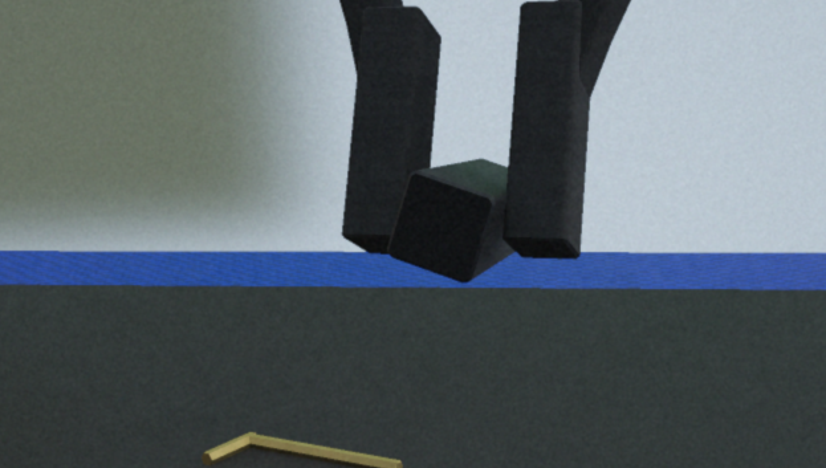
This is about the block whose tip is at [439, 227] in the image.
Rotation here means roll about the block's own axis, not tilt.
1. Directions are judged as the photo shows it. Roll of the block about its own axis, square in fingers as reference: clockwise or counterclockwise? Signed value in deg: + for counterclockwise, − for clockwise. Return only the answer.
-18
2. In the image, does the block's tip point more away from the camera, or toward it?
Toward
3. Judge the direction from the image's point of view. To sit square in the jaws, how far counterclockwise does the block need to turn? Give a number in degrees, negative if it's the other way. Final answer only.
18
